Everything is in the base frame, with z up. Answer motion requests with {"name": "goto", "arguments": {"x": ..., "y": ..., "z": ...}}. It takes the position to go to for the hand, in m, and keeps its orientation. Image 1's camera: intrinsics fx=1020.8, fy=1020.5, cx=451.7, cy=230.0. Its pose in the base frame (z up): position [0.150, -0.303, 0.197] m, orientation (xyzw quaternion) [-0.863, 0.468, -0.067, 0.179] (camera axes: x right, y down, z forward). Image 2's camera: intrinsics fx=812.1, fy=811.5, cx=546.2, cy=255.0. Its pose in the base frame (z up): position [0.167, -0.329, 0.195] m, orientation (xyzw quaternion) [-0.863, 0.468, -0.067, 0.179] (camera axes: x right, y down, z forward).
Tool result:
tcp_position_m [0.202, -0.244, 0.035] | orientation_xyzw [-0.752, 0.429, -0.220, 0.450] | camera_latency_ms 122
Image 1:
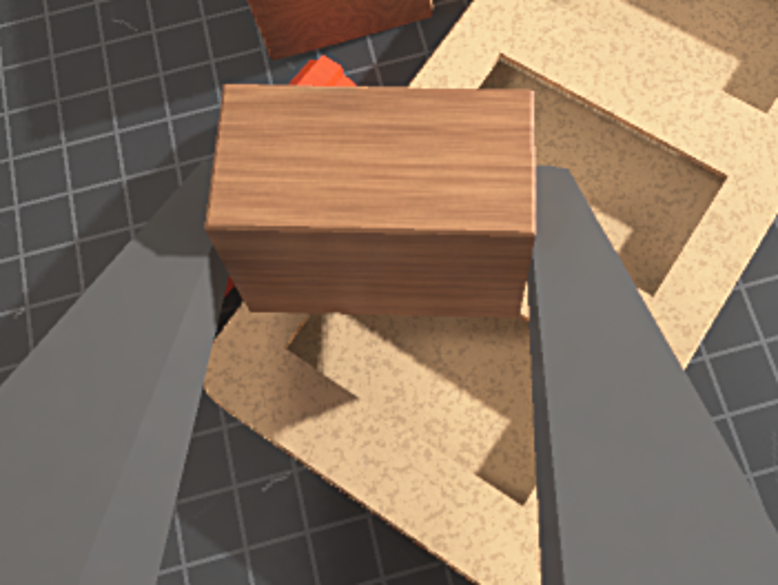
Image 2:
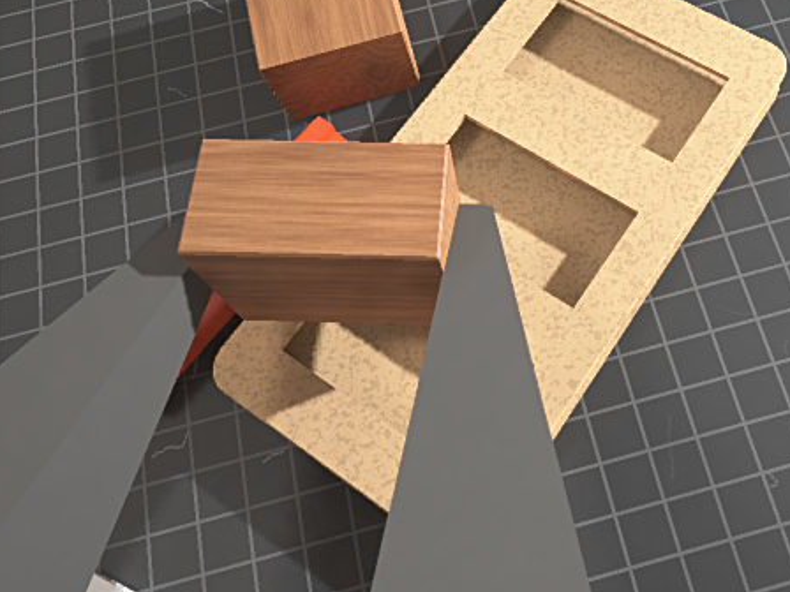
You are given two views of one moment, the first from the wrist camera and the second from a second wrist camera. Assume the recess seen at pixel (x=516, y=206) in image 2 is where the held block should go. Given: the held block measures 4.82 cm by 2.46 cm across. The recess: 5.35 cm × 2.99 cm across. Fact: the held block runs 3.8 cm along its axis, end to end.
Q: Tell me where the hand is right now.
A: [0.202, -0.244, 0.035]

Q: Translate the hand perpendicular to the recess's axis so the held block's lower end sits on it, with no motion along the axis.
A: {"name": "goto", "arguments": {"x": 0.239, "y": -0.262, "z": 0.035}}

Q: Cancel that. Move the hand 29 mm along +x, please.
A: {"name": "goto", "arguments": {"x": 0.231, "y": -0.244, "z": 0.035}}
